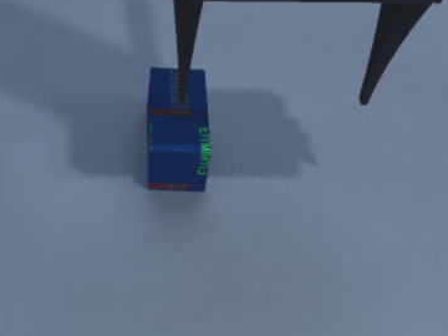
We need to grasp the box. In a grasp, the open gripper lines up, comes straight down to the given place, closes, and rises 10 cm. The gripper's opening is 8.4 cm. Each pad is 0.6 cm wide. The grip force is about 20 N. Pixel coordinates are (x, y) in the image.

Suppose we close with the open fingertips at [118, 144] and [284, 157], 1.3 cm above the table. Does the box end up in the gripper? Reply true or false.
true
